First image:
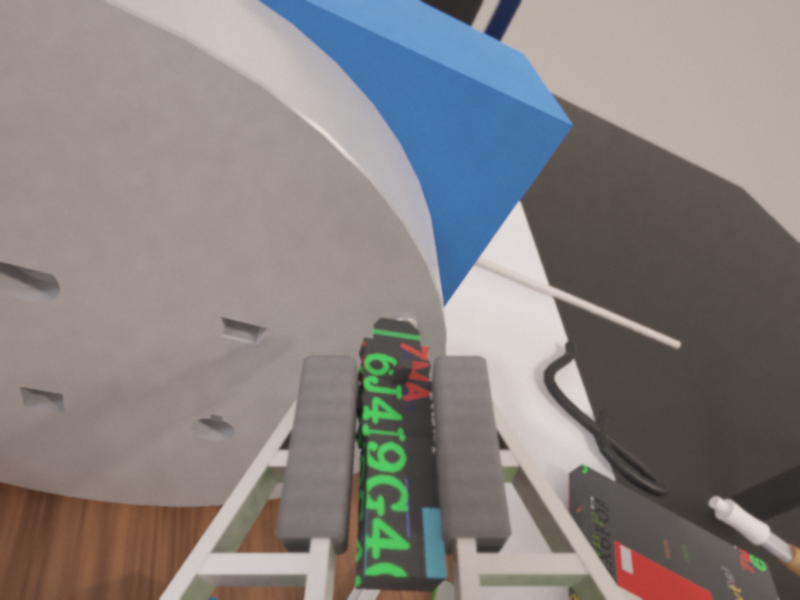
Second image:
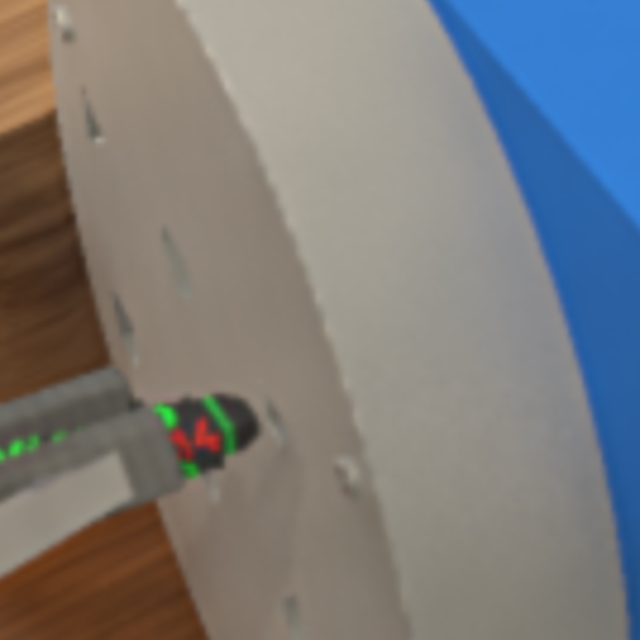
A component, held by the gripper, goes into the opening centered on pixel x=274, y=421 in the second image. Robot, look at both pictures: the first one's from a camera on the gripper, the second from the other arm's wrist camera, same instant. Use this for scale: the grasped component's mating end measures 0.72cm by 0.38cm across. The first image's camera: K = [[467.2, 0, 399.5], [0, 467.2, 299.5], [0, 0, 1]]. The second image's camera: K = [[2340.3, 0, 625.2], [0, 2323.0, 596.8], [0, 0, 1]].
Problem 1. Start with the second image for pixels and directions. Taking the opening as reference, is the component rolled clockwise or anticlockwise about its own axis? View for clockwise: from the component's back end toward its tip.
anticlockwise
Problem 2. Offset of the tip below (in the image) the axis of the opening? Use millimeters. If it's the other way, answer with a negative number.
-1.1
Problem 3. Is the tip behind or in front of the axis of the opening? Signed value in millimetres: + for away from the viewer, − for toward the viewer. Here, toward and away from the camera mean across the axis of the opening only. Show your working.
The second image: tip at [253, 417], opening at [274, 421]
The first image: tip at [393, 324], opening at [241, 331]
Let g be the gap along the axis, d the offset away from the second image's camera, and s the offset downward in the second image
s ≈ -1.1 mm
In the second image it looks 2.0 mm out along the axis: 0.98 g + 0.22 d = 2.0
In the first image it looks 21.6 mm across the axis (right is positive): -0.75 d + 0.67 s = 21.6
Solving: g = 8.7 mm, d = -29.8 mm
Answer: -29.8
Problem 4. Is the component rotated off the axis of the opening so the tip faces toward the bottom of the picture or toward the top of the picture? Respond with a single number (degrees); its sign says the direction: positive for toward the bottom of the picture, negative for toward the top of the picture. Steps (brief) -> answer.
Tip at [253, 417]
10 mm back along its center line: [164, 444]
If it were straight, that would be at [164, 444]
The difference has a component of 0.0 px toward the top of the picture
At about 9.46 px/mm, that's 0.0 / 9.46 = 0.0 mm
Its back end leans asin(0.0 / 10) = 0° that way
Answer: 0
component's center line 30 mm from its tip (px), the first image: [398, 522]
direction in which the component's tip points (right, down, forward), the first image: [-0.03, -0.70, 0.71]
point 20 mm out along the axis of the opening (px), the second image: [114, 469]
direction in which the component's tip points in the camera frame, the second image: [0.89, -0.31, 0.33]
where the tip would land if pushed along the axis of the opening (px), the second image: [330, 394]
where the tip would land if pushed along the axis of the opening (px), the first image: [392, 286]
